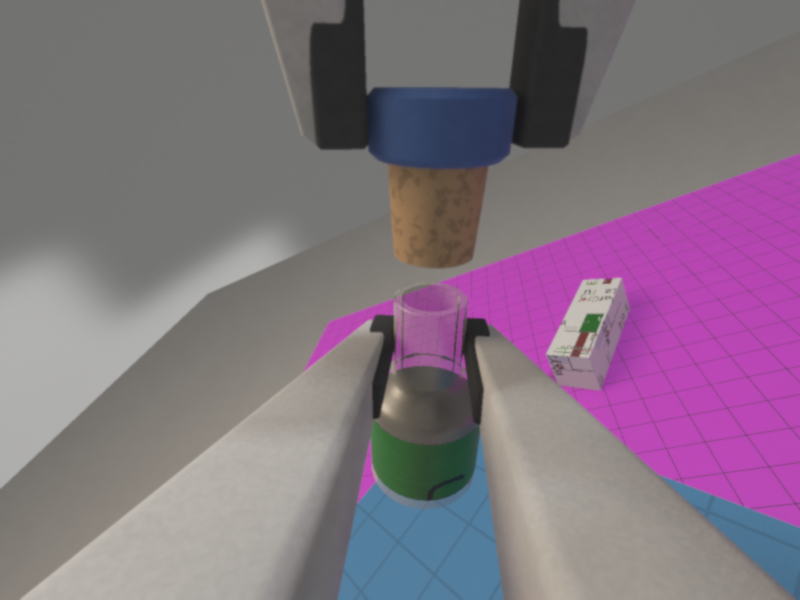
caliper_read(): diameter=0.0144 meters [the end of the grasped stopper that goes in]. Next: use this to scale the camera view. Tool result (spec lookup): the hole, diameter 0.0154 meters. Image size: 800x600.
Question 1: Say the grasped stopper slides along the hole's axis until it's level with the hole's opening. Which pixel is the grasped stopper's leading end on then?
[427, 377]
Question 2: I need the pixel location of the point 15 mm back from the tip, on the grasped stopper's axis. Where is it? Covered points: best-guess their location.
[438, 155]
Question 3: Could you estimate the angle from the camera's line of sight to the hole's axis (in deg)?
62.4°
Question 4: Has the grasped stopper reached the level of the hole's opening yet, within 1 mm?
No
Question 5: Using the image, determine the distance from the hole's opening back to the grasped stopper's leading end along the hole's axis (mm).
26 mm
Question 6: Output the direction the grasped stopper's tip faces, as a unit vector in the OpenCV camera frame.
[0.00, 0.88, 0.47]
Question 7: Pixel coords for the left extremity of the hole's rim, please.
[402, 295]
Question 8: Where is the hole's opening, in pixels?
[431, 297]
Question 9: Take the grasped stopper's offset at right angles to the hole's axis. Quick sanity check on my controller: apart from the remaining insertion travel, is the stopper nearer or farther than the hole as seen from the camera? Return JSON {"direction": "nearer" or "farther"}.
{"direction": "nearer"}
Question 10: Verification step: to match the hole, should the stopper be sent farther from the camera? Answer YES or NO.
YES
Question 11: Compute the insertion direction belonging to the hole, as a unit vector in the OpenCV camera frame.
[-0.01, 0.88, 0.47]
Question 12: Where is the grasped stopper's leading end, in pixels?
[433, 252]
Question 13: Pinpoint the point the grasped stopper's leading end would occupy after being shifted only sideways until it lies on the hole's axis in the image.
[435, 200]
